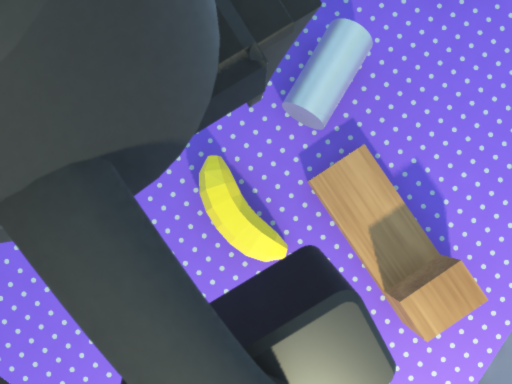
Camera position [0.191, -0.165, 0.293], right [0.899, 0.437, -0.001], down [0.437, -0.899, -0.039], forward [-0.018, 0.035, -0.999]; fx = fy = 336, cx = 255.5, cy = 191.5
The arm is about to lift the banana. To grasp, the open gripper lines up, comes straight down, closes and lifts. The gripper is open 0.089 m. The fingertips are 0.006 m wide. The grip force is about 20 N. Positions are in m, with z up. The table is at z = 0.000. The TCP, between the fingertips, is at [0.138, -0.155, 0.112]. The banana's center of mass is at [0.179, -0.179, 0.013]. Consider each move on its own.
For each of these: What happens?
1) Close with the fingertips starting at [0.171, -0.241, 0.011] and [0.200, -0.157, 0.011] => It's held firmly, and lifts cleanly.
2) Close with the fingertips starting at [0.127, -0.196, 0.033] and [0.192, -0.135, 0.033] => The fingers miss it, and close on air.
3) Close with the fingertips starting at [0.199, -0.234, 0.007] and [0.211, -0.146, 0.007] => It's held firmly, and lifts cleanly.
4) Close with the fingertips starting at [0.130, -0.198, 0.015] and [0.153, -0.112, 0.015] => It slips out of the fingers as they lift.
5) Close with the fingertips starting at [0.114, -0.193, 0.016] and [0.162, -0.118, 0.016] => It slips out as the fingers close.
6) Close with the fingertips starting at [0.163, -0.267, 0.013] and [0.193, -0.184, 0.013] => A finger hits the banana on the way in.
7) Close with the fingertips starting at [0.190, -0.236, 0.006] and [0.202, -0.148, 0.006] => It's held firmly, and lifts cleanly.
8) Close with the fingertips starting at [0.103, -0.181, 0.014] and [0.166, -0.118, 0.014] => The fingers miss it, and close on air.
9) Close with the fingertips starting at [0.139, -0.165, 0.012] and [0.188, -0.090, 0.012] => A finger hits the solid steel rod on the way in.
